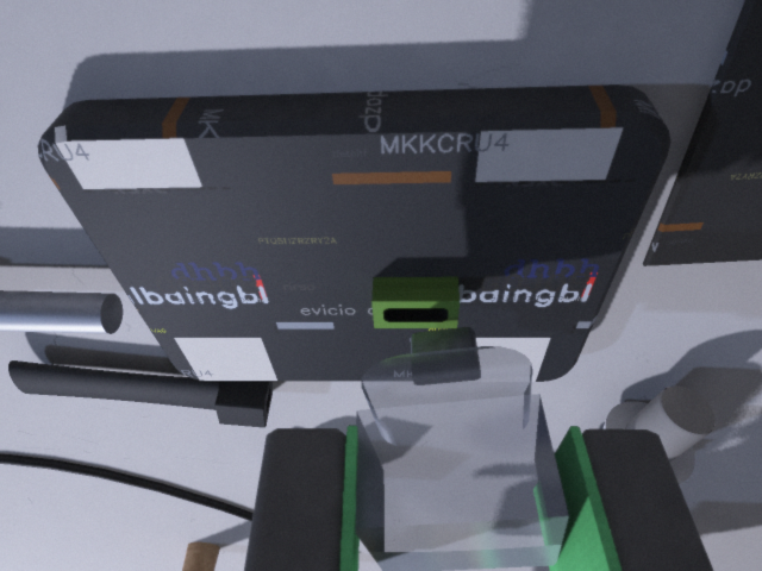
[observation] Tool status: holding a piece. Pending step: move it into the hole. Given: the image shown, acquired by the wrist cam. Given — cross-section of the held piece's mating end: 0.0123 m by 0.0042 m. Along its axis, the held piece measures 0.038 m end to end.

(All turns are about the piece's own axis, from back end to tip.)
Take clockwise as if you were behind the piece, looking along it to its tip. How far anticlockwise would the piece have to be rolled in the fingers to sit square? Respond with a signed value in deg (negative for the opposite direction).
-11
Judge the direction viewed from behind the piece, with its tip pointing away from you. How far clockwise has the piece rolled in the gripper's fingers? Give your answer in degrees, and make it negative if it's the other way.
-11
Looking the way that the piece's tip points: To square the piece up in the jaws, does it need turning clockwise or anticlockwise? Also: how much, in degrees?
Clockwise, 11°
